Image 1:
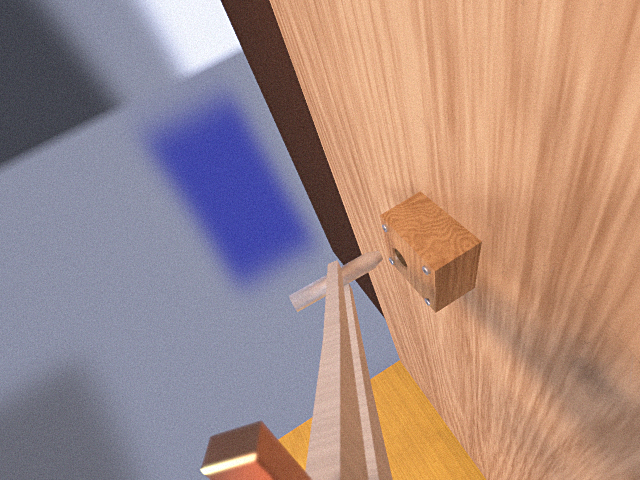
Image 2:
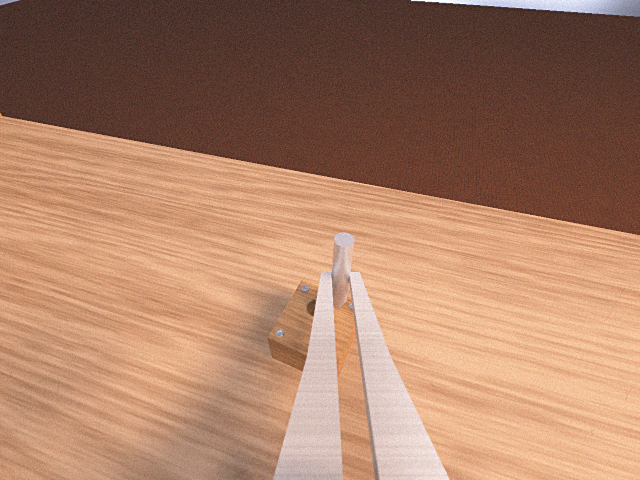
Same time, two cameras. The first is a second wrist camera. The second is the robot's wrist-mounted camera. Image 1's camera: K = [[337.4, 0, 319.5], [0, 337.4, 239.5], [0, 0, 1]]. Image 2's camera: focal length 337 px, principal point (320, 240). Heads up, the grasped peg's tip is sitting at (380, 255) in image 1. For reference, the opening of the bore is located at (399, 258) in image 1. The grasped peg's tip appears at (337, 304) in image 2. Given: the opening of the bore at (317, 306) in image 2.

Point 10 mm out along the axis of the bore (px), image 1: (385, 267)
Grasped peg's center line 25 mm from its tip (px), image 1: (340, 277)
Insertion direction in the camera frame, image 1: [0.86, -0.51, 0.10]
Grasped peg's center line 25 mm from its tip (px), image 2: (340, 277)
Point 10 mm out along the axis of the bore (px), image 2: (317, 298)
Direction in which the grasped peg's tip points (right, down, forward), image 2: [-0.02, 0.71, 0.71]
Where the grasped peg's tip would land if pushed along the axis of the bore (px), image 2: (336, 313)
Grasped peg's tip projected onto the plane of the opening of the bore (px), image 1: (397, 244)
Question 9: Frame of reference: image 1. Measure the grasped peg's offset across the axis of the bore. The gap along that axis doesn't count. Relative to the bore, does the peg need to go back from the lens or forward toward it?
Back from the lens, 11.0 mm.
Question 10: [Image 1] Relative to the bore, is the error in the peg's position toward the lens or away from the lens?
Toward the lens
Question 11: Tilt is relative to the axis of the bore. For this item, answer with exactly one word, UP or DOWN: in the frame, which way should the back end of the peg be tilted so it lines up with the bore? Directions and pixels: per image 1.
DOWN
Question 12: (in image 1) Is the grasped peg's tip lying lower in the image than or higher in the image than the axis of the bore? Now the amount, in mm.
Higher, 7.5 mm
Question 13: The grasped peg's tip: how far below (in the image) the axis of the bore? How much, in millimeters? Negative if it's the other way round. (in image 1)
-7.5
